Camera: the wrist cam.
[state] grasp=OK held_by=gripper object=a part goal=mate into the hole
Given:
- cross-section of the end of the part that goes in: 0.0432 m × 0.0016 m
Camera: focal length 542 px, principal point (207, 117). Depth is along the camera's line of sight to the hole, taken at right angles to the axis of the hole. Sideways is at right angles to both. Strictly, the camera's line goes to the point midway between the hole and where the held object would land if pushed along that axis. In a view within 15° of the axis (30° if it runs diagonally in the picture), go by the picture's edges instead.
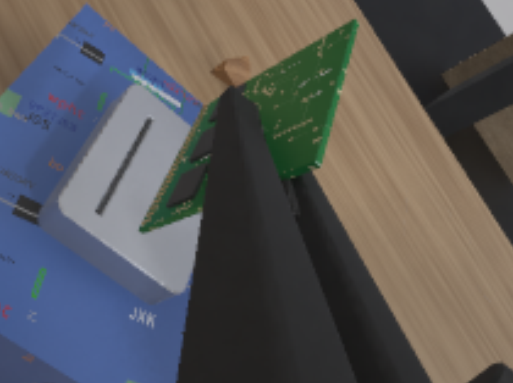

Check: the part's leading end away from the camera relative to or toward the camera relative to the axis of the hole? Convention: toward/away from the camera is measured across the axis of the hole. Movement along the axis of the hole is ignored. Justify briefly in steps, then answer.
Leading end at (175, 164), hole at (127, 161)
Gap along the axis ≈ 31.4 mm
Pushed straight in, it lands at (111, 208)
Its miss has a component of 40.6 px toward the camera
Scale that way ≈ 2.58 px/mm
Offset = 40.6 / 2.58 = 15.7 mm
Answer: toward
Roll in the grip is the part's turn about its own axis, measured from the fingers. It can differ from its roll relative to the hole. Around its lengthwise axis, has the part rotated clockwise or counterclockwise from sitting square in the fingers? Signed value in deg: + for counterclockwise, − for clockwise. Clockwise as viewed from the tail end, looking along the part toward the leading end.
0
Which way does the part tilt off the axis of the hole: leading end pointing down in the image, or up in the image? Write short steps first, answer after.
Leading end at (175, 164)
50 mm back along its center line: (331, 87)
If it were straight, that would be at (323, 61)
The difference has a component of 24.1 px down in the image
At about 5.1 px/mm, that's 24.1 / 5.1 = 4.7 mm
Its tail end leans asin(4.7 / 50) = 5° that way, so its leading end points up in the image
Answer: up
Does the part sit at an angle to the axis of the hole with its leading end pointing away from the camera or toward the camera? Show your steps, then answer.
If it were straight, the part would be seen about 46° from end-on
It's seen about 42° from end-on
Its tail end leans 46 - 42 = 4° toward the camera, so its leading end points away from the camera
Answer: away
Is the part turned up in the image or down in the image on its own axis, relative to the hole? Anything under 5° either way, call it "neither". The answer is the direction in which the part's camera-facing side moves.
neither
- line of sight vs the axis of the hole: 42°
